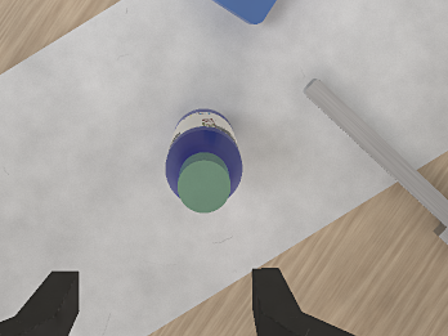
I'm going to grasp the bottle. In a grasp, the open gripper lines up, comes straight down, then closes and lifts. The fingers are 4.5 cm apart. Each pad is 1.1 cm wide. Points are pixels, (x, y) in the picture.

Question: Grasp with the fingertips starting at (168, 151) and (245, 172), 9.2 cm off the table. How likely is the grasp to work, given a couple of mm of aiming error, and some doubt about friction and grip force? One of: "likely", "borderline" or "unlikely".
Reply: borderline
